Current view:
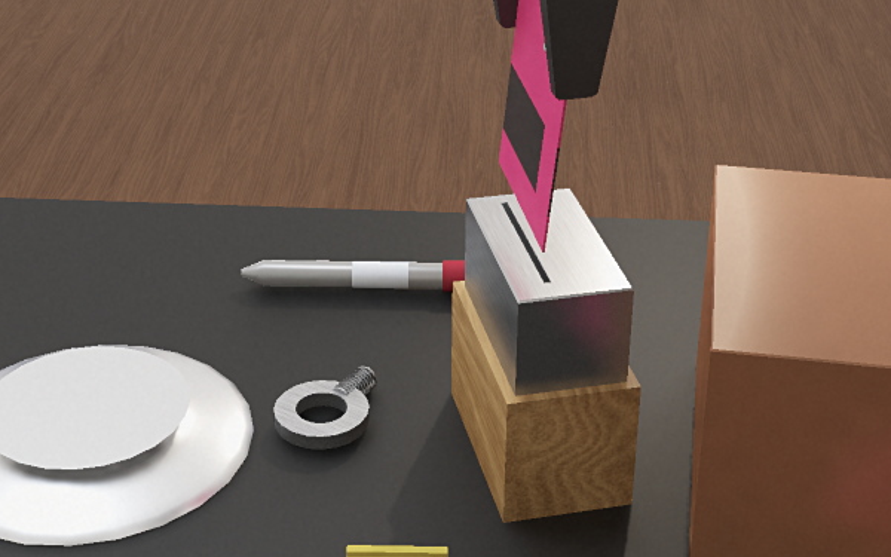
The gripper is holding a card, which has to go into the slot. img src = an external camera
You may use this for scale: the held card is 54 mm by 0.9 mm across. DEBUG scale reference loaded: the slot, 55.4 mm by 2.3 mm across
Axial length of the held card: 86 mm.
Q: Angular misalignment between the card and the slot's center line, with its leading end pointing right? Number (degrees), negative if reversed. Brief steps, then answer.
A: Leading end at (520, 205)
50 mm back along its center line: (538, 75)
If it were straight, that would be at (525, 69)
The difference has a component of 12.7 px right
At about 3.13 px/mm, that's 12.7 / 3.13 = 4.1 mm
Its rear end leans asin(4.1 / 50) = 5° that way, so its leading end points left
So: -5
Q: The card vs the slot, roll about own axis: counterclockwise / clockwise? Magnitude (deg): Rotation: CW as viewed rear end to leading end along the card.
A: 1 degree counterclockwise
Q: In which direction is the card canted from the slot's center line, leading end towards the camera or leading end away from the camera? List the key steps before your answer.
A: If it were straight, the card would be seen about 61° from end-on
It's seen about 56° from end-on
Its rear end leans 61 - 56 = 5° towards the camera, so its leading end points away from the camera
So: Away
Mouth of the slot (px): (525, 240)
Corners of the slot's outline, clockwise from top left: (501, 203), (507, 202), (551, 282), (544, 282)
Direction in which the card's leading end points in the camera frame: [-0.09, 0.84, 0.53]
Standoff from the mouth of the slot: 14.7 mm
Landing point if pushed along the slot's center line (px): (519, 243)
